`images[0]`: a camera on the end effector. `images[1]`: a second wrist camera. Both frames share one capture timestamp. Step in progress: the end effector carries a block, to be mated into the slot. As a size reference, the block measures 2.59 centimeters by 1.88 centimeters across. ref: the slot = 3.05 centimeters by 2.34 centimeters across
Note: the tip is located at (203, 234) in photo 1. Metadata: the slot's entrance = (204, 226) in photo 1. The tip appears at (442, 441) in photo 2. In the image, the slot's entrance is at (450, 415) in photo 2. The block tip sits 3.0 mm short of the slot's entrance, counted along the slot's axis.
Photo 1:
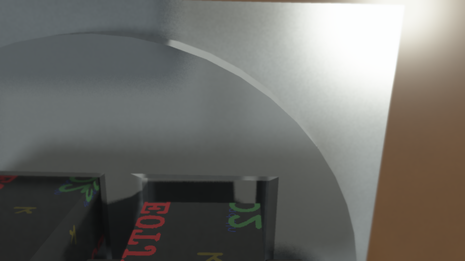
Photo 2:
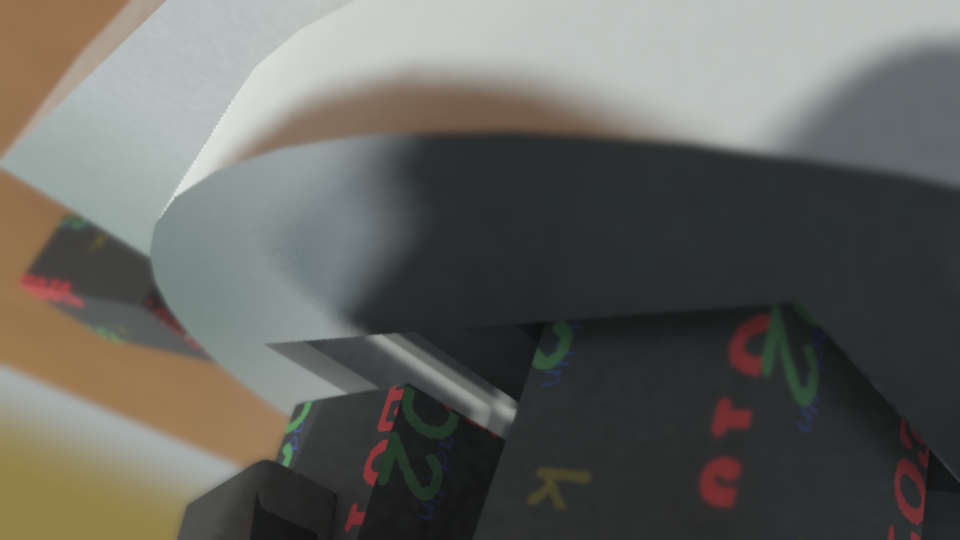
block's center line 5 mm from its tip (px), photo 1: (201, 249)
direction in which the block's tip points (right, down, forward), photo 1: [0.02, -0.40, 0.92]
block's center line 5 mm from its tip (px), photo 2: (429, 487)
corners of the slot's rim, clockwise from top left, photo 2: (286, 352), (416, 344), (617, 479), (473, 462)
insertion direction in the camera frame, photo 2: [0.33, -0.84, 0.42]
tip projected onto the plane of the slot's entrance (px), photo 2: (452, 415)
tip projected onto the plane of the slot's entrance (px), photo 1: (204, 227)
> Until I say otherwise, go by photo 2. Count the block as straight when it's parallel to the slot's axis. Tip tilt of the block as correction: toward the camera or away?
As correction, the tip should be tilted 4° toward the camera.
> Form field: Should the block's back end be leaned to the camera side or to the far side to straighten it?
The back end should be leaned 4° to the far side.
